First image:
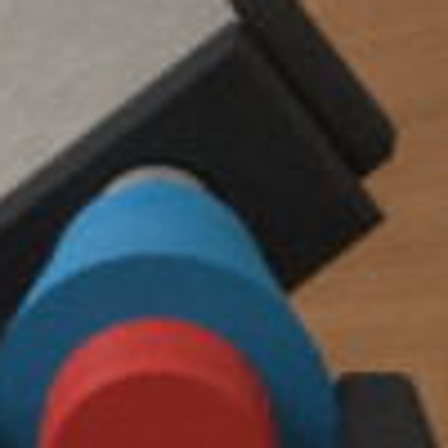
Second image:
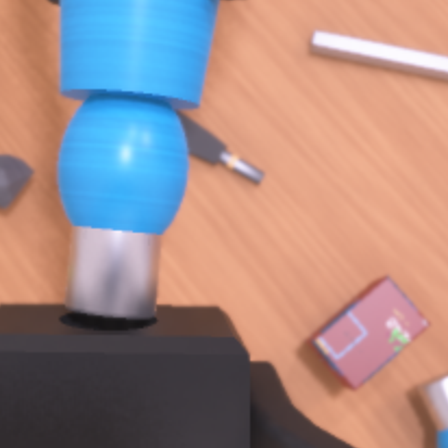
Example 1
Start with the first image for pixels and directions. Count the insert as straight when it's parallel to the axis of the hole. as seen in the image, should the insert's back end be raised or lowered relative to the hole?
it should be raised.
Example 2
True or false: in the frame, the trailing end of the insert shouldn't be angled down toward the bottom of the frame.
True
